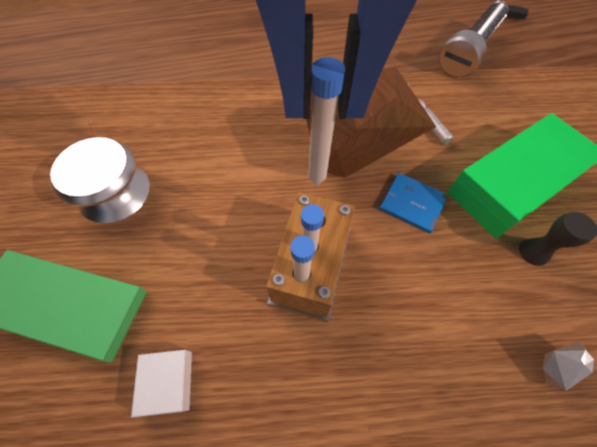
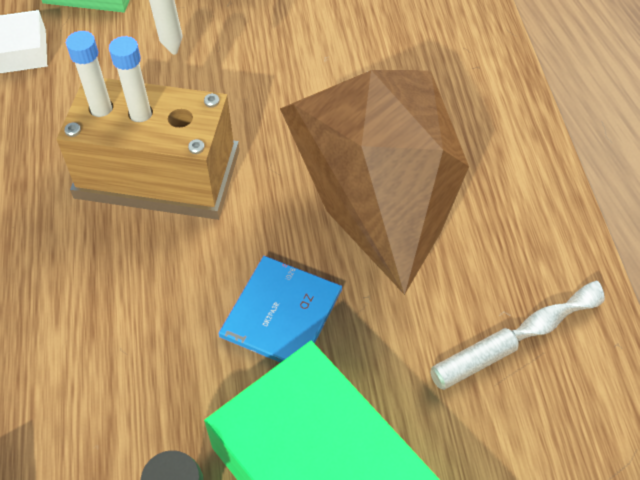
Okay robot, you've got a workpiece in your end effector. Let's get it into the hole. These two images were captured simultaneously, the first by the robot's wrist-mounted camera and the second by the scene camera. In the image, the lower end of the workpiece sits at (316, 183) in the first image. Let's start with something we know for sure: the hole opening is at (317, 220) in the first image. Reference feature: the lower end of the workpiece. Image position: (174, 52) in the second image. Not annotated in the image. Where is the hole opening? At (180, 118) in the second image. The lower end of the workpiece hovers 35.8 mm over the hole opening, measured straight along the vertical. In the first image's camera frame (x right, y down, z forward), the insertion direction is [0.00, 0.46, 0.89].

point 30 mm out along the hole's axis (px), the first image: (320, 194)
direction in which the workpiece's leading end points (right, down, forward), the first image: [0.00, 0.43, 0.90]
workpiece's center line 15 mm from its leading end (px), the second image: (167, 23)
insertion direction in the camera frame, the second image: [0.00, 0.55, 0.83]
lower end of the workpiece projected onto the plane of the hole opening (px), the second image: (186, 113)
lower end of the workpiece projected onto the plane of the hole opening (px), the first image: (313, 216)
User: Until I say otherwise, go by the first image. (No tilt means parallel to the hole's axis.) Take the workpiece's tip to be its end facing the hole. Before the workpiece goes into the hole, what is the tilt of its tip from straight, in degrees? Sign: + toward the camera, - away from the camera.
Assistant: -2°
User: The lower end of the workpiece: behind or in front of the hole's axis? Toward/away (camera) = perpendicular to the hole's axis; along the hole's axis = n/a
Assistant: behind
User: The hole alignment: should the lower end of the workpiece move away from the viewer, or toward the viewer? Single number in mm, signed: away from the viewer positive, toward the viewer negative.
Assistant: -2.4
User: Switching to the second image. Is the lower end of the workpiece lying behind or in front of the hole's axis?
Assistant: behind
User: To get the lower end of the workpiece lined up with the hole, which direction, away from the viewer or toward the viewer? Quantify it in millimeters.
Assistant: 1.9 mm toward
